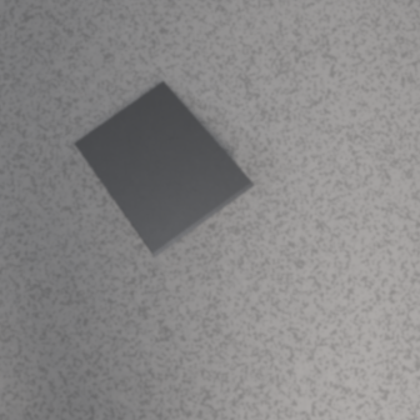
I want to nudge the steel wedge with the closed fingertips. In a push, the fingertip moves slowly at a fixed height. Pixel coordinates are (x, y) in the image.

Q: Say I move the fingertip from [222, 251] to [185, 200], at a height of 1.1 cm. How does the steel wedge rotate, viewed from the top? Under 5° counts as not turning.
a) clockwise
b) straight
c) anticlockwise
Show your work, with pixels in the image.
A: In the image, it goes mostly up.
The center of mass is at [168, 178].
The push's line passes through the center of mass.
Pushing up, through the center of mass, slides it with almost no turn.
Answer: b
